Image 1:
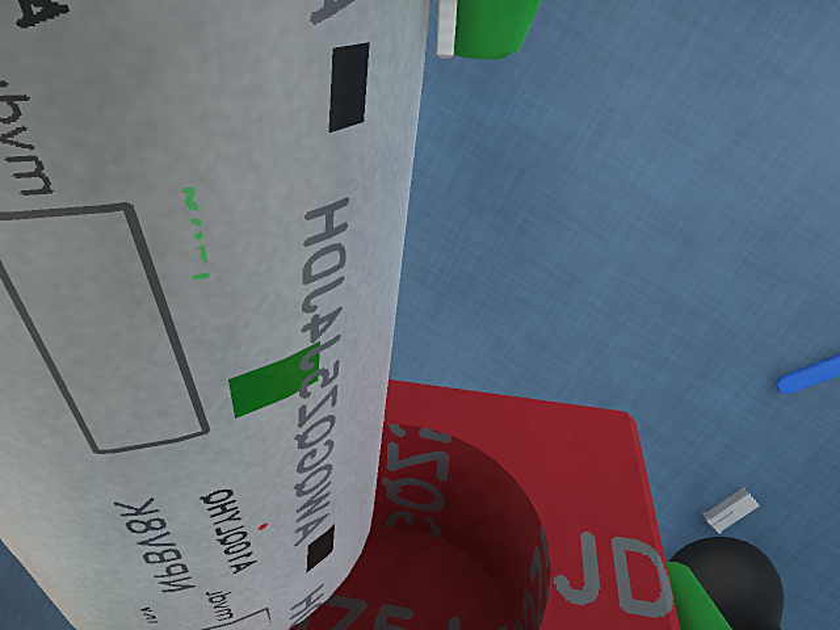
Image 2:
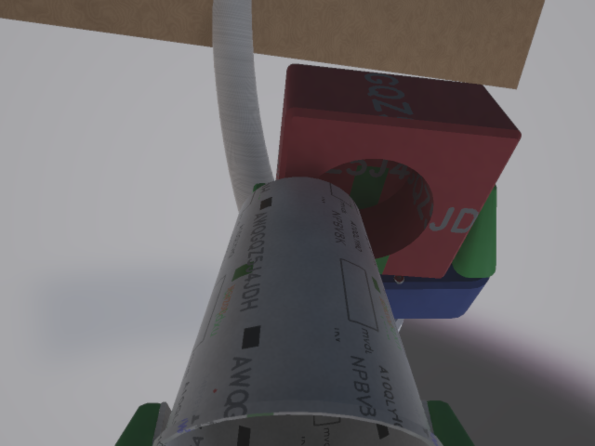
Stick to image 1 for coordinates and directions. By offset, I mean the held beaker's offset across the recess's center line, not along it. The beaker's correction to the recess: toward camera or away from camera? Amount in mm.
Toward camera, 7.0 mm.
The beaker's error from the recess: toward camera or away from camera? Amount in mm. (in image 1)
Away from camera, 7.0 mm.
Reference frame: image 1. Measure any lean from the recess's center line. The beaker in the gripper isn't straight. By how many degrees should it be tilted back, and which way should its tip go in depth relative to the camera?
2.1°, tip away from the camera
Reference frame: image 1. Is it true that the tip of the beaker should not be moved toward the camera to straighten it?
Yes
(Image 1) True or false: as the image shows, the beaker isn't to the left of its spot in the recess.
False
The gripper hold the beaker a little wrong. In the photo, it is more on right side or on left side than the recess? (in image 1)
Left side
